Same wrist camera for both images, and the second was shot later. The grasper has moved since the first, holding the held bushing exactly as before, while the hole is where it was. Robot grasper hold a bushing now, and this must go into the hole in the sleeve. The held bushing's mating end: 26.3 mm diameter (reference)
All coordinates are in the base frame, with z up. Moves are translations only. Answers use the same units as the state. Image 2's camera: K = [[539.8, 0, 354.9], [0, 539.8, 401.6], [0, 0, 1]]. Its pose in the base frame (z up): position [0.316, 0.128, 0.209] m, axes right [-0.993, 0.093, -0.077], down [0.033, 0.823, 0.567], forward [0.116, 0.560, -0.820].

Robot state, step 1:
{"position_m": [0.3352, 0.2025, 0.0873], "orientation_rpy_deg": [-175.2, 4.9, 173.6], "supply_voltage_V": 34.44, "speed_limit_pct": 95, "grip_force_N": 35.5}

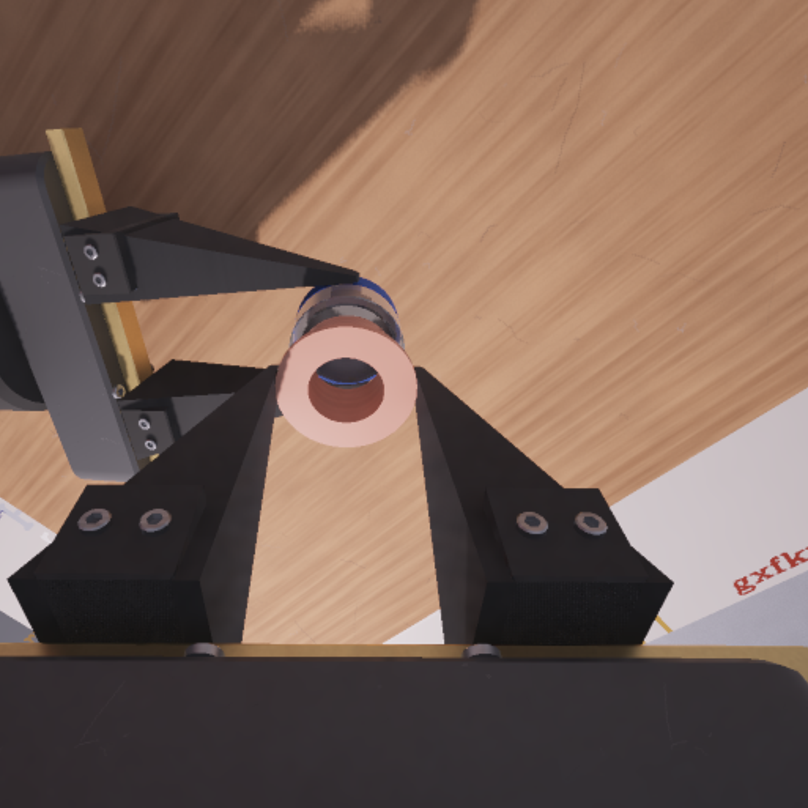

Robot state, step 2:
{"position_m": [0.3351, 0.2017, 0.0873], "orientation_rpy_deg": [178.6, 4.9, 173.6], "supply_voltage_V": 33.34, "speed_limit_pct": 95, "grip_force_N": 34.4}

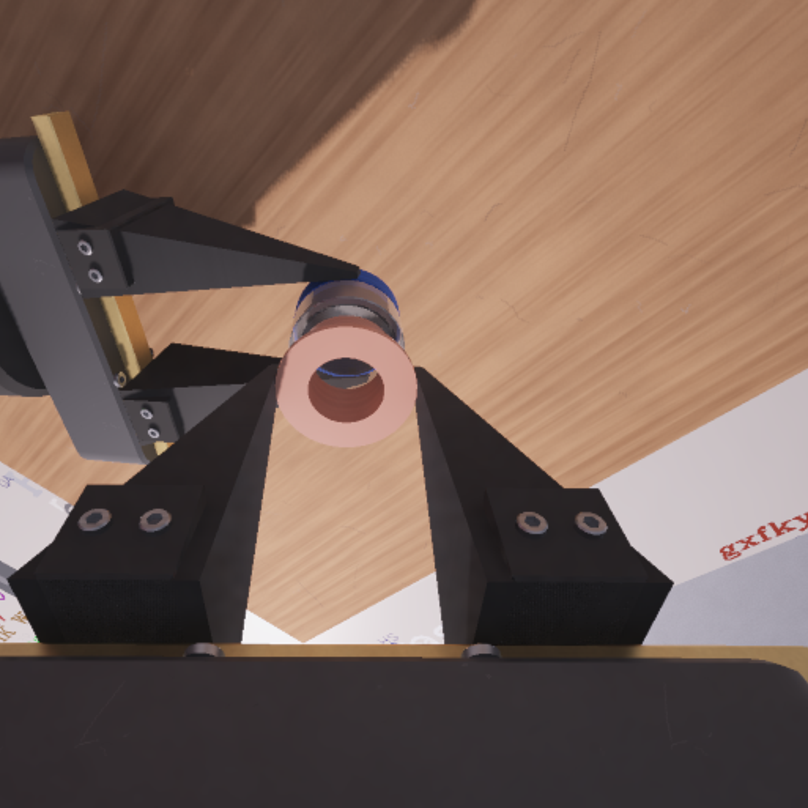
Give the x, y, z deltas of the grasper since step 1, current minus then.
[-0.0001, -0.0008, 0.0000]
